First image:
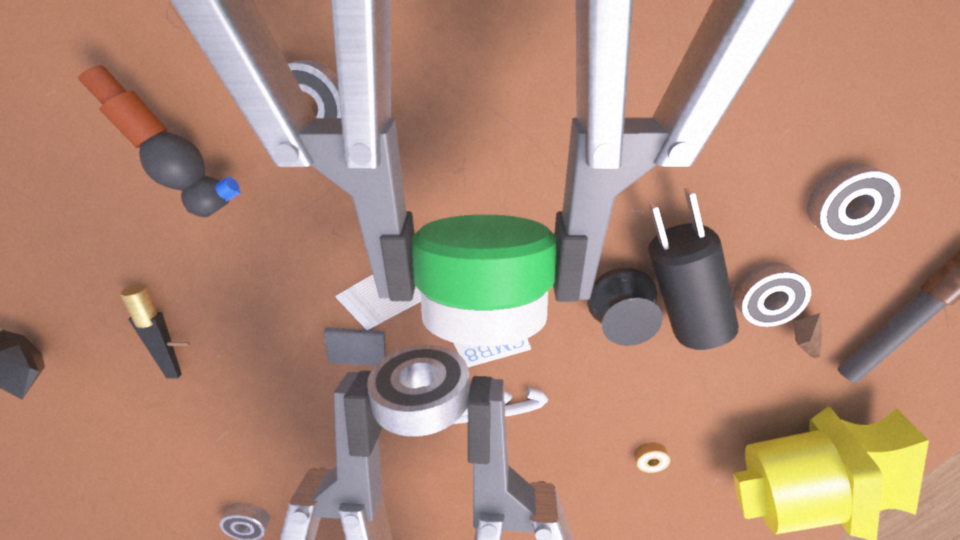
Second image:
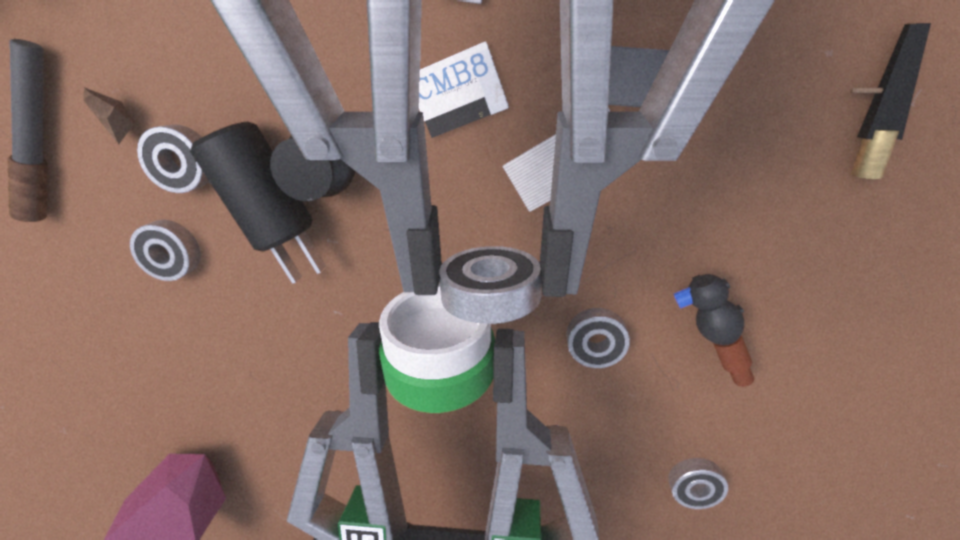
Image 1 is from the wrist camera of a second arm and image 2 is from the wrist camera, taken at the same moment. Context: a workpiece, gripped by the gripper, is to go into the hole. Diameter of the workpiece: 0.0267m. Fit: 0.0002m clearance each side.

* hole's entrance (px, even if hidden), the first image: (484, 315)
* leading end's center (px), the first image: (418, 375)
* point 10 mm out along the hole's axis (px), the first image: (484, 348)
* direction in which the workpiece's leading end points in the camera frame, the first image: [-0.05, -0.90, -0.44]
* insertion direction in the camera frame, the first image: [0.00, -0.94, -0.33]
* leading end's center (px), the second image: (491, 294)
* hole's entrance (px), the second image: (435, 315)
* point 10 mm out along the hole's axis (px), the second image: (432, 289)
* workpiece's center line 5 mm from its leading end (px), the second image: (490, 278)
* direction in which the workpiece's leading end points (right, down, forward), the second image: [0.05, 0.89, 0.46]
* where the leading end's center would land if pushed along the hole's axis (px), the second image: (491, 334)
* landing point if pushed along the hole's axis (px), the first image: (415, 327)

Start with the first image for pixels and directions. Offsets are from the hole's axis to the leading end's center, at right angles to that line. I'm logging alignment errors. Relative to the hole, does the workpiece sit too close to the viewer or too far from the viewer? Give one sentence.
It sits too close to the viewer.

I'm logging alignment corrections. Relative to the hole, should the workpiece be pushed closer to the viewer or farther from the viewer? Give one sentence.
It should be pushed farther from the viewer.

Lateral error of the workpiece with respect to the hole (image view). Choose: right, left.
Left

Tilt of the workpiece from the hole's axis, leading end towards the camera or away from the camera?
towards

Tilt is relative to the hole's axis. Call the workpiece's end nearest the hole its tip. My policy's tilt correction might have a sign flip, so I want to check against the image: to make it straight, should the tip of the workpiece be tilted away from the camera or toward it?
The tip should be tilted away from the camera.

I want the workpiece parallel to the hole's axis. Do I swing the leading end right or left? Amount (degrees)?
right, 3 deg

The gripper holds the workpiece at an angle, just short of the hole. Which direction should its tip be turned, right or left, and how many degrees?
Right, 3 degrees

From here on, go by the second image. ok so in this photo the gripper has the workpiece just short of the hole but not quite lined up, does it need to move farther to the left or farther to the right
farther to the left

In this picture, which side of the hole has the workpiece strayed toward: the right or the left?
It has strayed toward the right.
